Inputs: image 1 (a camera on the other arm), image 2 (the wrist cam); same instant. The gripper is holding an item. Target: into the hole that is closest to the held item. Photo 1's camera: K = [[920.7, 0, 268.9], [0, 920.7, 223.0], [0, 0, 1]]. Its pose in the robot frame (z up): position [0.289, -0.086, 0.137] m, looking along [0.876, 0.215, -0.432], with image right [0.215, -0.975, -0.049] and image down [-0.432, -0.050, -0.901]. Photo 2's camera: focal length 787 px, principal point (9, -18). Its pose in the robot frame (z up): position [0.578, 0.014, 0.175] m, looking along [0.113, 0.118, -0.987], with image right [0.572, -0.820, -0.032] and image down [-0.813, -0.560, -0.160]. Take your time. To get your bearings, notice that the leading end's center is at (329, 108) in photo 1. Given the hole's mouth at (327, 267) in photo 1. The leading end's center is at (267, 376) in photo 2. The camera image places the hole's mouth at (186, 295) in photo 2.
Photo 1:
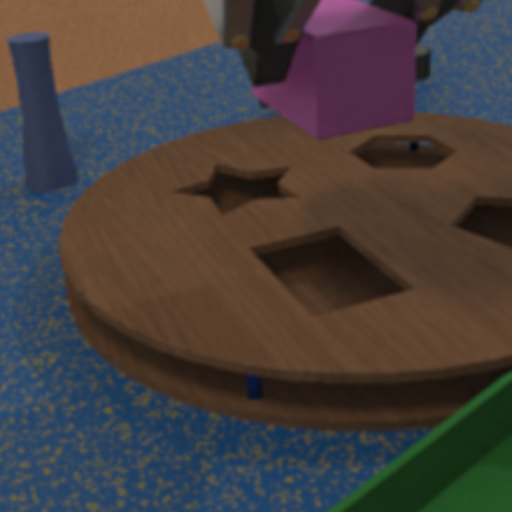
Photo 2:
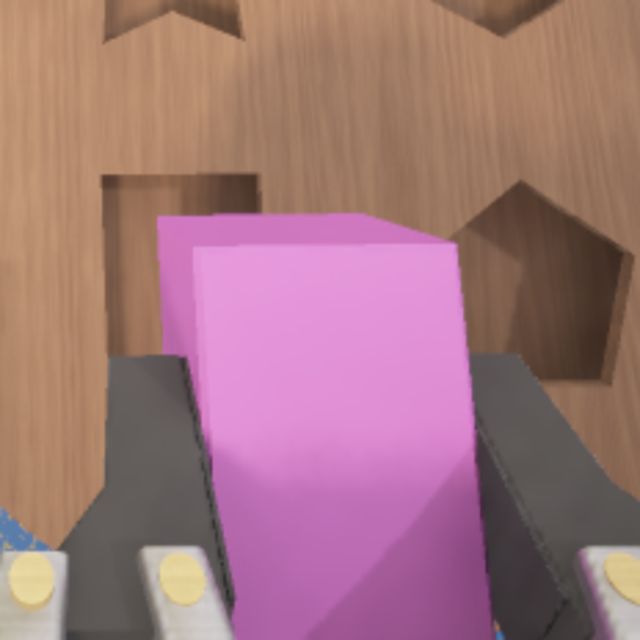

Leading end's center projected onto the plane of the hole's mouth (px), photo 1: (332, 265)
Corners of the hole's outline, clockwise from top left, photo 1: (248, 247), (339, 226), (415, 288), (313, 316)
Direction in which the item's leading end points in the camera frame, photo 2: [0.03, 0.16, 0.99]
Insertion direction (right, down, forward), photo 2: [0.03, 0.16, 0.99]
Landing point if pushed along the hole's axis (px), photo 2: (195, 294)
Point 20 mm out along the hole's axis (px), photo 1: (326, 214)
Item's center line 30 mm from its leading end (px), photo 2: (341, 460)
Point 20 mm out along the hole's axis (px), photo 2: (204, 317)
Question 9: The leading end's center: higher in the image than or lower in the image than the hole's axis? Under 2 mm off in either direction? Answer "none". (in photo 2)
none
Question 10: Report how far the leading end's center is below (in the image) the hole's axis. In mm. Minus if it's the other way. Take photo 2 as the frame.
-0.2
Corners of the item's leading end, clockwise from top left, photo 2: (162, 220), (354, 218), (381, 543), (176, 543)
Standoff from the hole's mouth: 56.6 mm
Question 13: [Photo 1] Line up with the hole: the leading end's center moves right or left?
Left
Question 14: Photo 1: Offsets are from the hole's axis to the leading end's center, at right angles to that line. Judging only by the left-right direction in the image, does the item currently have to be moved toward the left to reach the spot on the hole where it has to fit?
Yes
